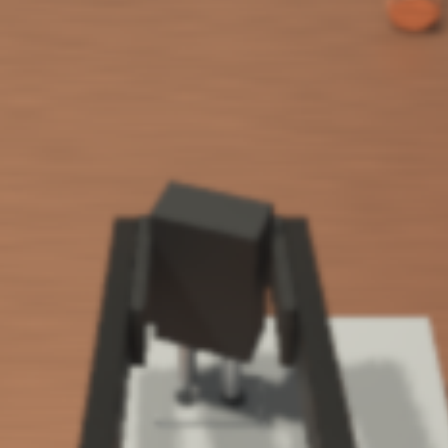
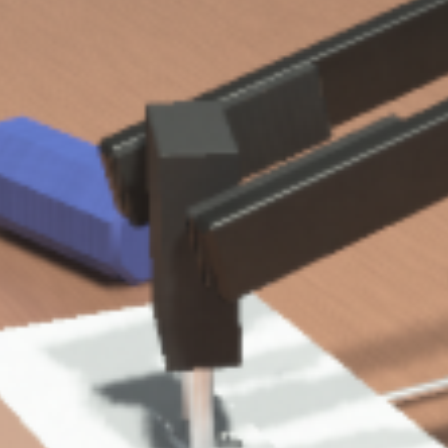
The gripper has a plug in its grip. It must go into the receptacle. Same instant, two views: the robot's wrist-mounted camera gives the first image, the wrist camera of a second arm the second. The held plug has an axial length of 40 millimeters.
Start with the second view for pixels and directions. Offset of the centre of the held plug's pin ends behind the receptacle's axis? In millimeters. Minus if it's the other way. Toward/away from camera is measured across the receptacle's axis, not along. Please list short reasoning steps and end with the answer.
The second view: leading end at (198, 429), receptacle at (213, 427)
The first view: leading end at (208, 384), receptacle at (211, 396)
Let g be the gap along the axis, d the offset away from the second view's camera, and s the offset to the right in the second view
s ≈ -1.9 mm
In the second view it looks -0.4 mm out along the axis: 0.89 g + 0.46 d = -0.4
In the first view it looks -0.4 mm across the axis (right is positive): 0.9 d - 0.44 s = -0.4
Solving: g = 0.3 mm, d = -1.4 mm
So: -1.4
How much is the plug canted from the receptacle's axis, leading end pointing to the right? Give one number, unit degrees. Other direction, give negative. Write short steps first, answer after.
Leading end at (198, 429)
30 mm back along its center line: (192, 206)
If it were straight, that would be at (204, 204)
The difference has a component of 12.2 px to the left
At about 8.49 px/mm, that's 12.2 / 8.49 = 1.4 mm
Its back end leans asin(1.4 / 30) = 3° that way, so its leading end points to the right
So: +3
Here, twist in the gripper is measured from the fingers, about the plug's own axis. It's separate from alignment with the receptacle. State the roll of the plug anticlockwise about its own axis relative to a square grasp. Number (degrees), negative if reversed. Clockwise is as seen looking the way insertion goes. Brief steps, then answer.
Across its leading end, its midline runs from (186, 430) to (209, 428)
Square in the fingers, that would run from (187, 432) to (208, 427)
So it's rolled about 20° clockwise
So: -20
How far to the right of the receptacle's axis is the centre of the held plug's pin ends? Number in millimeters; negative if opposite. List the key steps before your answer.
Leading end at (198, 429), receptacle at (213, 427)
Gap along the axis ≈ 0.3 mm
Pushed straight in, it lands at (197, 431)
Its miss has a component of 15.0 px to the left
Scale that way ≈ 7.99 px/mm
Offset = 15.0 / 7.99 = 1.9 mm
So: -1.9
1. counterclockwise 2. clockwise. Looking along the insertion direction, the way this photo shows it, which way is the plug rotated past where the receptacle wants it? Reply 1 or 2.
2
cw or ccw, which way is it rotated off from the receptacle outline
cw
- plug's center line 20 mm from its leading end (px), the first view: (210, 302)
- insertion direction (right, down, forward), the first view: [0.00, 0.74, 0.67]
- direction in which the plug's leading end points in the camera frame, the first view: [0.00, 0.78, 0.63]
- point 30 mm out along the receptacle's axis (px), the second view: (220, 203)
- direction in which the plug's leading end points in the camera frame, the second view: [-0.01, 0.87, 0.50]
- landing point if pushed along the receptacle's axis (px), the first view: (208, 385)
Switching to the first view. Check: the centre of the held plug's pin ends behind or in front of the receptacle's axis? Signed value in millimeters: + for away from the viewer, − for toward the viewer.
+2.3
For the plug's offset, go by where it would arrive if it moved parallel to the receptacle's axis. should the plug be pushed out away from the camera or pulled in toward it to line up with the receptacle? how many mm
pulled in toward the camera, 2.3 mm
